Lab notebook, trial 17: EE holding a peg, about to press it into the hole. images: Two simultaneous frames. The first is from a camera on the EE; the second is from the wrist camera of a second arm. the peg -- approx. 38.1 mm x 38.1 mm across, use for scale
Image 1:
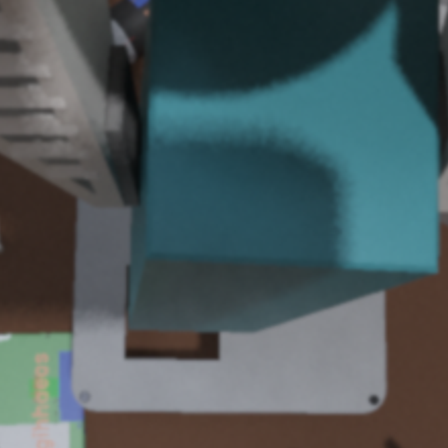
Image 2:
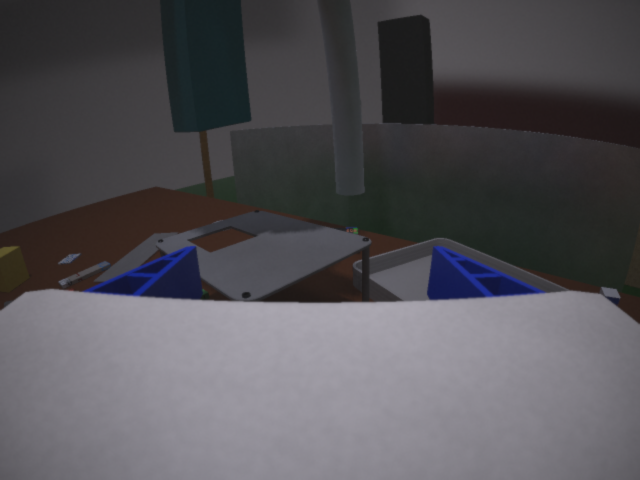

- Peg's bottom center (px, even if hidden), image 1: (192, 269)
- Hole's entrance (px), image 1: (173, 312)
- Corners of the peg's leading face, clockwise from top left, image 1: (133, 206), (252, 213), (250, 330), (130, 327)
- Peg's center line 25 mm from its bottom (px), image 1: (202, 256)
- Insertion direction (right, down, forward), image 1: [-0.14, 0.12, 0.98]
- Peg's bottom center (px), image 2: (211, 126)
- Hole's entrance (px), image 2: (221, 237)
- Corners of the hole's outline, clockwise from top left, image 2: (186, 239), (230, 225), (258, 235), (210, 252)
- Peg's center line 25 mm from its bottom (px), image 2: (206, 89)
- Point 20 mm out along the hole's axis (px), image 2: (217, 210)
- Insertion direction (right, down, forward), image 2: [0.05, 0.94, 0.35]
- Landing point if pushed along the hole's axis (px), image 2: (225, 238)
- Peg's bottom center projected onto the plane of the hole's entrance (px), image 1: (183, 311)
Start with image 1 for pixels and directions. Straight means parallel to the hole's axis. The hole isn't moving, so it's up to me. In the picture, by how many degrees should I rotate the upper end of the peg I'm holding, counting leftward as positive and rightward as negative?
3°
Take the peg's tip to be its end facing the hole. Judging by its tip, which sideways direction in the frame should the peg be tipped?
Right
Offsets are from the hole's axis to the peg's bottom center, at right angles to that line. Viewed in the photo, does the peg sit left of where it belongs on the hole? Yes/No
No
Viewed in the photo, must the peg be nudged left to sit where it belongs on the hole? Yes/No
Yes
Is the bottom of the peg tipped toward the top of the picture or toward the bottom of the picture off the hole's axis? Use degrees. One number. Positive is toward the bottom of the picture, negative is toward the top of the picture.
-4
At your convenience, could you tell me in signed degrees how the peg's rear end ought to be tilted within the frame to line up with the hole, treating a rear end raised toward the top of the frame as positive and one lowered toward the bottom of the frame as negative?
+4°
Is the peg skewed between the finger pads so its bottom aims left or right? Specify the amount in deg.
9 deg left
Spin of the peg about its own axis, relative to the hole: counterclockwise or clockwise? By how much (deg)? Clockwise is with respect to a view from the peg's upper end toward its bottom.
0 deg
